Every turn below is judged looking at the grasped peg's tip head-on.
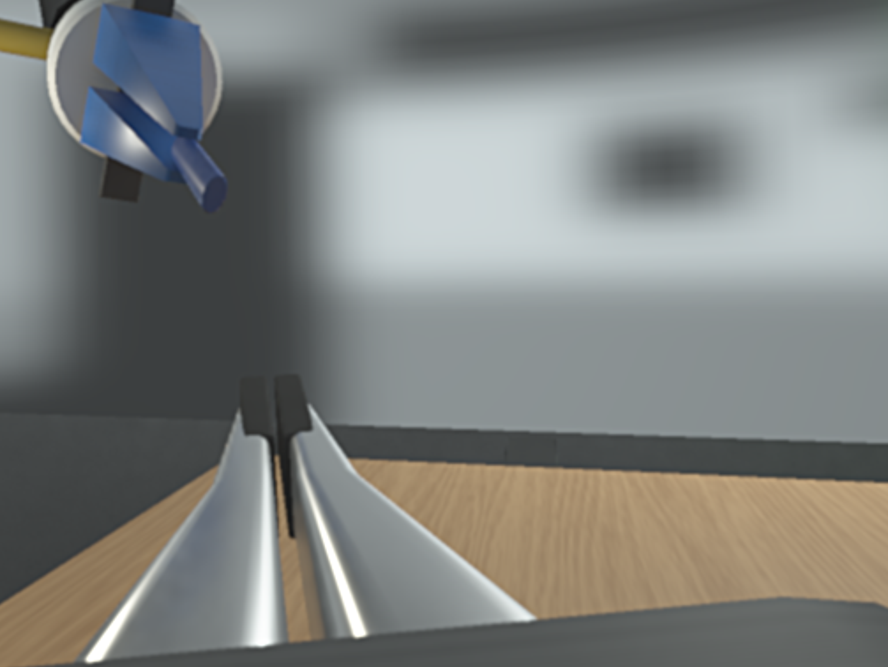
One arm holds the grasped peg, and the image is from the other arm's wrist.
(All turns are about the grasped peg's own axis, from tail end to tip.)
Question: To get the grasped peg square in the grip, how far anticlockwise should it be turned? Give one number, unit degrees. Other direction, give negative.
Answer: 7
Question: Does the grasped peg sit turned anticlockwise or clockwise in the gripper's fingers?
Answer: Clockwise
